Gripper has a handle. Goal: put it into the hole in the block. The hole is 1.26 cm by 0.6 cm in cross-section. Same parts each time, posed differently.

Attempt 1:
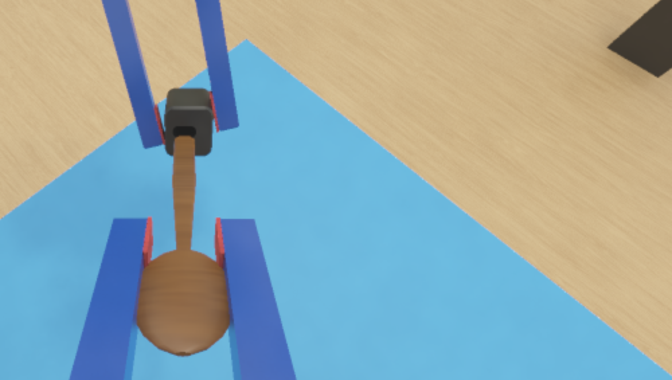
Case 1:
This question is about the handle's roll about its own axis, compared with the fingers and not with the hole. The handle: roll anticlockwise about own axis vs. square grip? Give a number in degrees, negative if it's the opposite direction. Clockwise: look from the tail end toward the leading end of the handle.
0

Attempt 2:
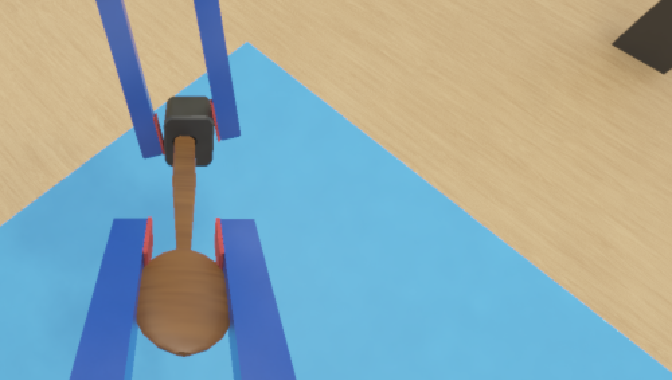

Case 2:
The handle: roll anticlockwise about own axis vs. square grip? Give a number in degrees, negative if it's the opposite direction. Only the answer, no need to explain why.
-3
